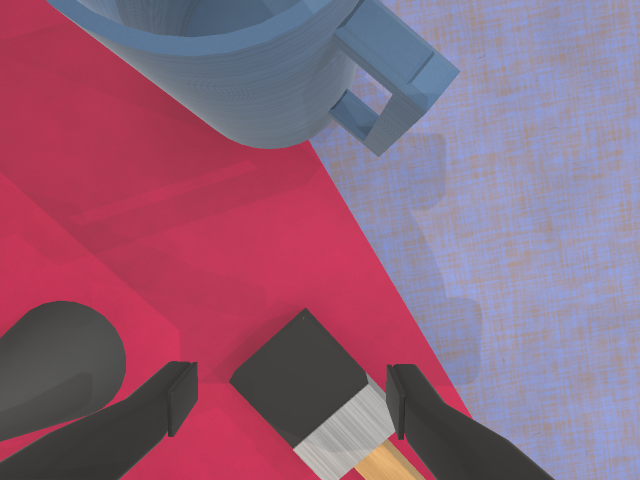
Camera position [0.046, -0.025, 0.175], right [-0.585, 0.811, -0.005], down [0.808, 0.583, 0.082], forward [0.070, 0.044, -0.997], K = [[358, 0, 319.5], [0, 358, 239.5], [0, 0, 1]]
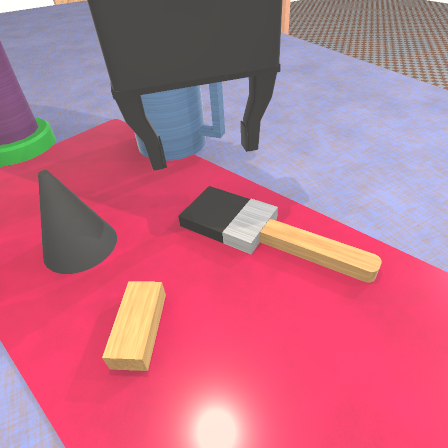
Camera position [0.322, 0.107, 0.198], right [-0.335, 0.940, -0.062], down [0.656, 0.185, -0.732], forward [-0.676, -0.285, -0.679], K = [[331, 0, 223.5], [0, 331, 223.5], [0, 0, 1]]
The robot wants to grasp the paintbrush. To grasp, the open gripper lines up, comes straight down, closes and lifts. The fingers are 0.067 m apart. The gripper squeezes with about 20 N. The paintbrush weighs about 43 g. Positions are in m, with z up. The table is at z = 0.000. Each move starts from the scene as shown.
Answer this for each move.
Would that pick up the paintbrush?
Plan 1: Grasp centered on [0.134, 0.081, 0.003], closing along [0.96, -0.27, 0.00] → Yes.
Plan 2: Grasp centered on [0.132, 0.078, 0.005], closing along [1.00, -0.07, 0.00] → Yes.
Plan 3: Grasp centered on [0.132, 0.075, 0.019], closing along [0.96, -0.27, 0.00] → No.
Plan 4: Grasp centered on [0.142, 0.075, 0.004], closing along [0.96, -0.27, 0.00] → Yes.
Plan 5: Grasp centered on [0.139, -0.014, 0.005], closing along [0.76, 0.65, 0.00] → No.
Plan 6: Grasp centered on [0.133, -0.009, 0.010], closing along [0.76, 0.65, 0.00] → No.
